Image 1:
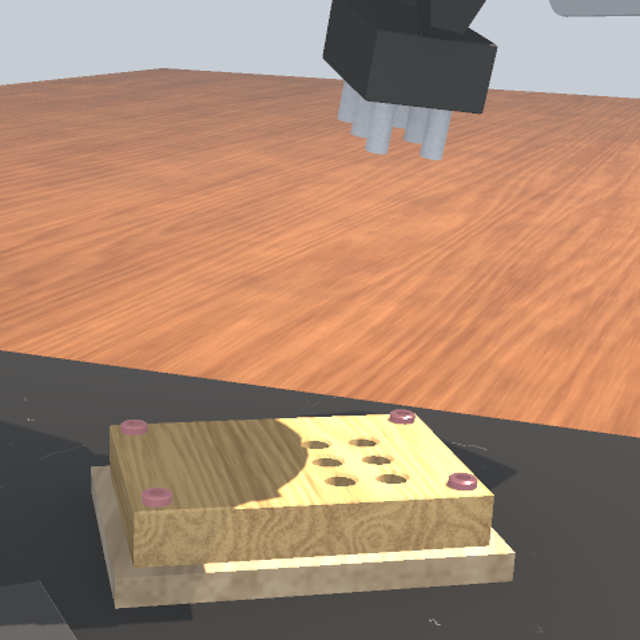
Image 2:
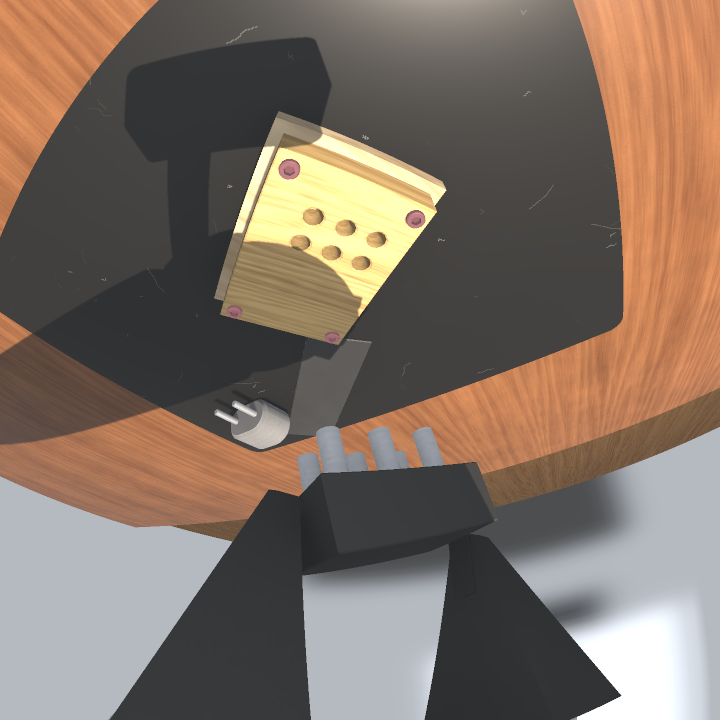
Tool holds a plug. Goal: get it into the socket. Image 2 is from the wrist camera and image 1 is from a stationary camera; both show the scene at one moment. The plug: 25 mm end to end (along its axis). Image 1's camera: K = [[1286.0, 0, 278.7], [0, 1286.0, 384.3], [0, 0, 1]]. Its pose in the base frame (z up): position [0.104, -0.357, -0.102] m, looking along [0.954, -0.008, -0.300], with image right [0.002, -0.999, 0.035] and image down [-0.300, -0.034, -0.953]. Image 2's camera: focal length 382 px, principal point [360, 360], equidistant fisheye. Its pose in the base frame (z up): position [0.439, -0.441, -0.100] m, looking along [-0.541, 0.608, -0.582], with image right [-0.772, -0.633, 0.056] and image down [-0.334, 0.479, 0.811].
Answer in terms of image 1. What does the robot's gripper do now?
Swing the plug's tail end 8 degrees left and 7 degrees to the far side, pivoting on its leading end. Shift the plug 4.0 mm left and 2.6 mm to the far side. Then slide it straight in.
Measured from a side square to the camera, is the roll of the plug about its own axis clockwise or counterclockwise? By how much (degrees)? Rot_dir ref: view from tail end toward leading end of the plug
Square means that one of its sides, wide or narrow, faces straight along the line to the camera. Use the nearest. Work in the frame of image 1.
19 degrees counterclockwise
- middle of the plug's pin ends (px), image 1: [387, 137]
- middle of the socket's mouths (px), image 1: [351, 459]
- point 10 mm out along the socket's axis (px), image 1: [353, 419]
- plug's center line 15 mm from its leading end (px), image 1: [401, 68]
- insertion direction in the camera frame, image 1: [-0.03, 0.95, 0.30]
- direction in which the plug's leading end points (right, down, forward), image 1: [-0.16, 0.89, 0.42]
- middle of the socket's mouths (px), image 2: [338, 242]
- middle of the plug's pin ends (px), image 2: [365, 444]
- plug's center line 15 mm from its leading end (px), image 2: [383, 507]
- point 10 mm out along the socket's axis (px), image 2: [338, 260]
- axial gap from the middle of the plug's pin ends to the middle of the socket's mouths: 75.5 mm
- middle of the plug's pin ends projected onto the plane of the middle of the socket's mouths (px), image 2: [351, 239]
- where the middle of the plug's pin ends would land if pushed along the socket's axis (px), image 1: [368, 464]
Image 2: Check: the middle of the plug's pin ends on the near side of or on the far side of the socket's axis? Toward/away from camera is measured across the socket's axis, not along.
near side
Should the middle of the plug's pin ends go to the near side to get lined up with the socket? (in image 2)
no
